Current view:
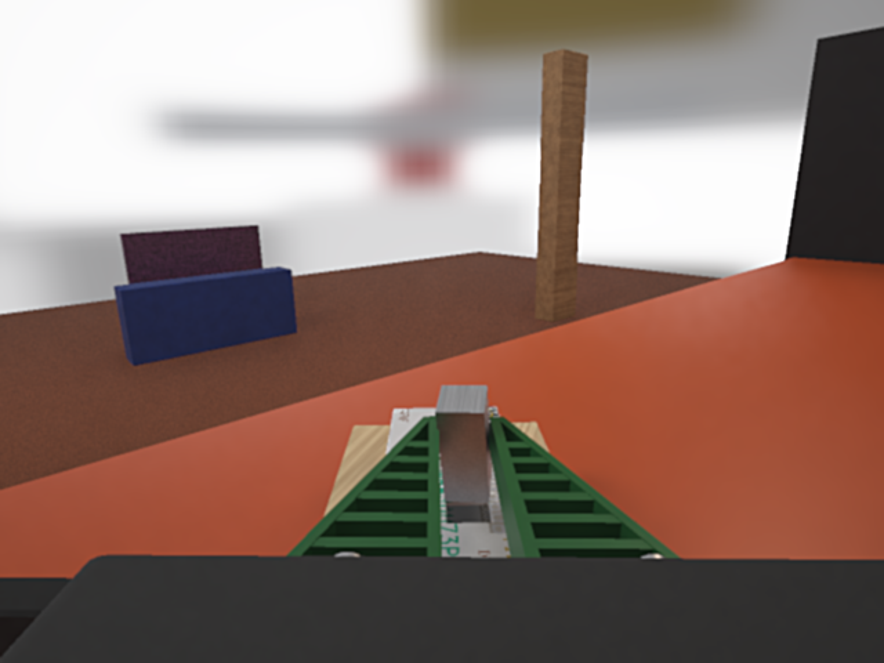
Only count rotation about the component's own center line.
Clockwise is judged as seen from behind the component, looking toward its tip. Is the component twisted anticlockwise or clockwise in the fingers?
clockwise
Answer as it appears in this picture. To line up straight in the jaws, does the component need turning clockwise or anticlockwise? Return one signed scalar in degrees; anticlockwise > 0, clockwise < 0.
9
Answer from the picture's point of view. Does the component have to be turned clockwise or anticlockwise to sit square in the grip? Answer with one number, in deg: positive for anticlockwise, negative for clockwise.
9
